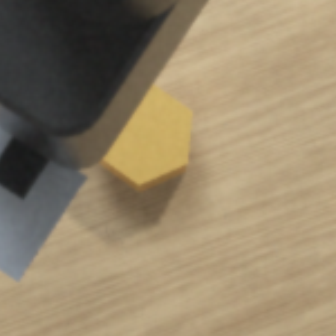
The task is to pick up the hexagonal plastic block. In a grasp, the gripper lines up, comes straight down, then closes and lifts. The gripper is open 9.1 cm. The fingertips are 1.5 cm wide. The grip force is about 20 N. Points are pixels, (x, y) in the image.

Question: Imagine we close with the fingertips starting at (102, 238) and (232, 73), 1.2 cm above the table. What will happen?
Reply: It's held firmly, and lifts cleanly.
